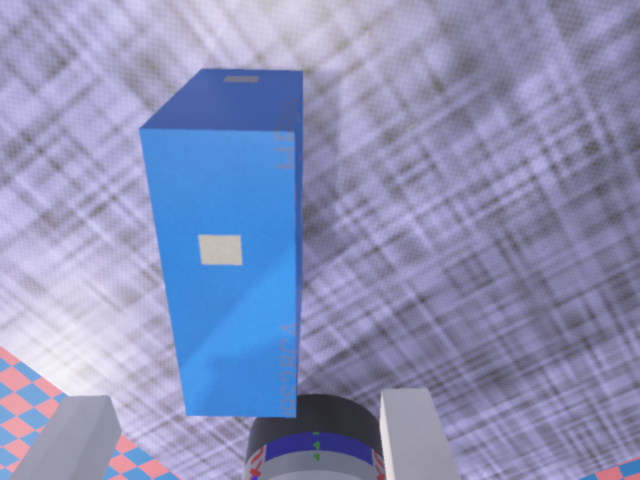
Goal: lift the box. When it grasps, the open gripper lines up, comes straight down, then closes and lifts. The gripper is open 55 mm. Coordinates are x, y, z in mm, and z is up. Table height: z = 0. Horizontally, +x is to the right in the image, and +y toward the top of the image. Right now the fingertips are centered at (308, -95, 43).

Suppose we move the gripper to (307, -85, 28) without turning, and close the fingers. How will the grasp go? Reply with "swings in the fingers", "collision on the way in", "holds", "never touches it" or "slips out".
holds

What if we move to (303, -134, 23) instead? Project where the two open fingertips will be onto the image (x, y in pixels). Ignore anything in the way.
(153, 453) and (347, 449)

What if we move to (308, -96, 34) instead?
(130, 387) and (376, 382)

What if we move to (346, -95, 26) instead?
(300, 356) and (532, 351)
